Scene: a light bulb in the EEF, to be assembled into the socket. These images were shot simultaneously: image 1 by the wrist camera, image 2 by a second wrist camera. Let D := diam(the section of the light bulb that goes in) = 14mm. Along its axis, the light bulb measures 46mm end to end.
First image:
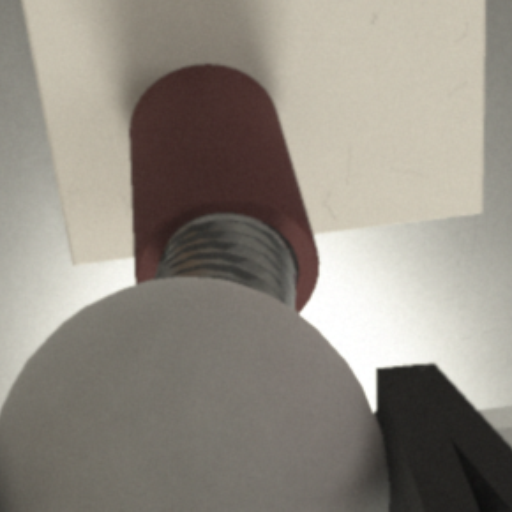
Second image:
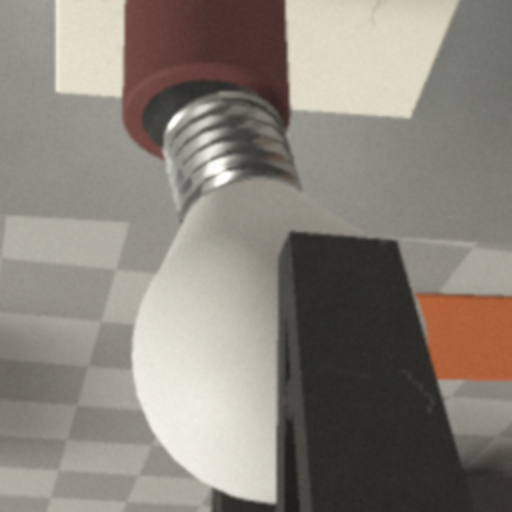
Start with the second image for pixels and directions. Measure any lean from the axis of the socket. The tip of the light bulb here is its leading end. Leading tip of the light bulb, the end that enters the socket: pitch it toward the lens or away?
Toward the lens
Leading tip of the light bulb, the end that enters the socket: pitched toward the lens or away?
Away
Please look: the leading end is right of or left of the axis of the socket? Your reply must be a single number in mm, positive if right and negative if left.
1.7
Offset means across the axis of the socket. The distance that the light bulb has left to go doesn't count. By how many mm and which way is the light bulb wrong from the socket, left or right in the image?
1.7 mm right
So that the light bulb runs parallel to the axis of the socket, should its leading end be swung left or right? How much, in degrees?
Right, 10 deg
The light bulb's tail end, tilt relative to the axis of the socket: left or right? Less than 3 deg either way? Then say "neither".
Right
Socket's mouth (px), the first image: (228, 276)
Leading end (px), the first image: (227, 272)
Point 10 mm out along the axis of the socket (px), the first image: (238, 340)
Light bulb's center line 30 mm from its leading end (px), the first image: (189, 467)
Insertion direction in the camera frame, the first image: [-0.06, -0.45, 0.89]
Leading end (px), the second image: (222, 133)
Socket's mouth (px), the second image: (206, 121)
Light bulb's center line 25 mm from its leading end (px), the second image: (267, 306)
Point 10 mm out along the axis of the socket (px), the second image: (207, 195)
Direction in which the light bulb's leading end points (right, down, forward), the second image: [-0.21, -0.81, 0.55]
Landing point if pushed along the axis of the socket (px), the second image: (221, 122)
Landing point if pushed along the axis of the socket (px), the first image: (226, 262)
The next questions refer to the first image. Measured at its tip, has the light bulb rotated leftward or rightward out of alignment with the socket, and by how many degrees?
Rightward, 10°
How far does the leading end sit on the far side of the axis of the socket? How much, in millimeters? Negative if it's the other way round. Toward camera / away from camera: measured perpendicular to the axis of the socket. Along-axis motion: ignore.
-1.7
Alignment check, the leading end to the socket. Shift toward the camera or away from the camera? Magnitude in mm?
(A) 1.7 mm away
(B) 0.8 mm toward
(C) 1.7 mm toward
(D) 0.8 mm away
A
